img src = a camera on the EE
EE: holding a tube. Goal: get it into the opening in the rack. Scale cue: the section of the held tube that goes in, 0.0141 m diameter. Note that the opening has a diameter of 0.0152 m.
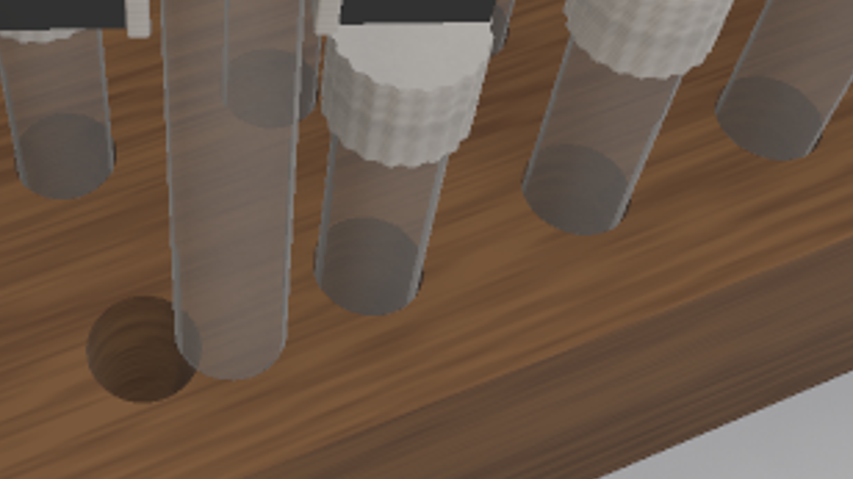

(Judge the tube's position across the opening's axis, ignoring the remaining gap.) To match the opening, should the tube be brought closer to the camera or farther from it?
Farther
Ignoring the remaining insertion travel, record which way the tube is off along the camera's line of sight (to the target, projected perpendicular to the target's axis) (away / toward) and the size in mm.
Toward, 2 mm
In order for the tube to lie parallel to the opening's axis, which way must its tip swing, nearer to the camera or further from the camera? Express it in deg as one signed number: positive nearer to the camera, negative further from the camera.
-6.4
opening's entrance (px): (143, 347)
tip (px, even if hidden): (230, 335)
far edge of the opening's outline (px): (143, 295)
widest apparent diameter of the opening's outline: 115 px
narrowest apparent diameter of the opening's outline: 106 px
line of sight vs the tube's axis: 33.2 degrees
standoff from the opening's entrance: 6 mm
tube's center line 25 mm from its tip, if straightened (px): (233, 232)
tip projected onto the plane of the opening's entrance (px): (229, 357)
